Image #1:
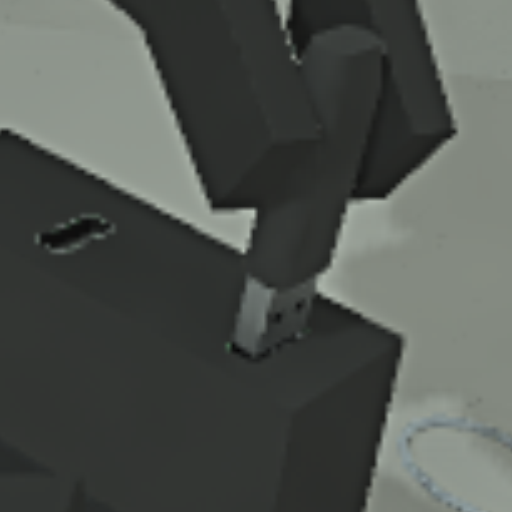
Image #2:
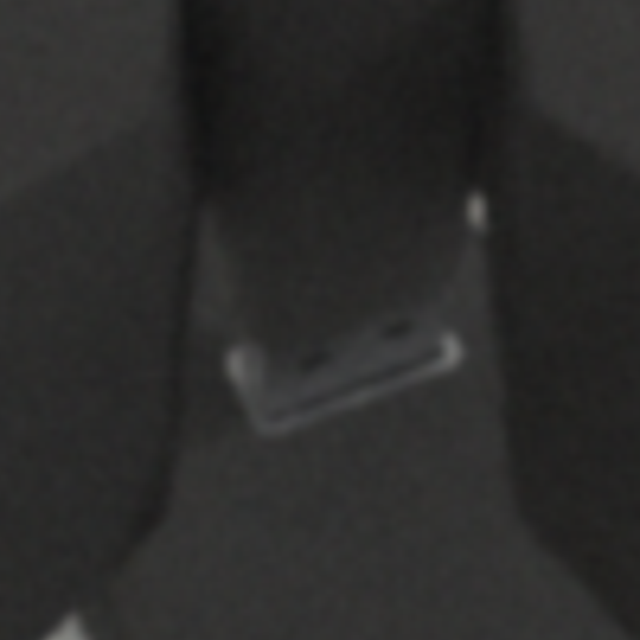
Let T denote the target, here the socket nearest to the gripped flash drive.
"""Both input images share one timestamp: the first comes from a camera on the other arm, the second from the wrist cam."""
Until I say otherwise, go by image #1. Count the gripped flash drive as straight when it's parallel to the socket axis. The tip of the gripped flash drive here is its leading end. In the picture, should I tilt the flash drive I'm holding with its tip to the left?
No
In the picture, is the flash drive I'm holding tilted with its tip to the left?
Yes
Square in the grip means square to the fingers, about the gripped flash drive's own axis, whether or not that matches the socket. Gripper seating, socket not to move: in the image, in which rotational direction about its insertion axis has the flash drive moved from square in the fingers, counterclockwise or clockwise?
Counterclockwise
